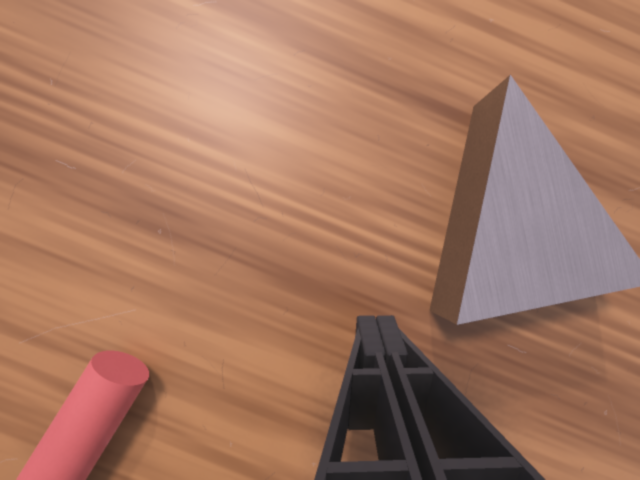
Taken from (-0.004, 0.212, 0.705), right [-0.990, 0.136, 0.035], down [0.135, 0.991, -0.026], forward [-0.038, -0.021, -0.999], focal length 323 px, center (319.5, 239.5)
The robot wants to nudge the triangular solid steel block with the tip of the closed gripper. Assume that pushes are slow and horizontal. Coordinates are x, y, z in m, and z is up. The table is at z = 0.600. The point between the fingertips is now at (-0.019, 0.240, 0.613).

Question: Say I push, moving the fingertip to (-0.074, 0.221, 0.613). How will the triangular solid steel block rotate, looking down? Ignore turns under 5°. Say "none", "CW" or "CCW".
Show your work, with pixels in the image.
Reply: The push goes from (372, 339) to (546, 246).
In the image, it goes mostly right.
The center of mass is at (518, 228). Projected to the push's height, it's at (524, 228).
The push's line passes below the center of mass.
Pushing right, below the center of mass, turns it counterclockwise.
Answer: CCW

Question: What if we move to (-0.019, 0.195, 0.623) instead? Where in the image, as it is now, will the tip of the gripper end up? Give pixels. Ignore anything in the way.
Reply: (356, 176)

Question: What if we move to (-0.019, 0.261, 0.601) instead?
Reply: (374, 392)

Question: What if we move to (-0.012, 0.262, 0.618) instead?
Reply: (362, 428)

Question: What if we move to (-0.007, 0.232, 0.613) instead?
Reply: (329, 316)
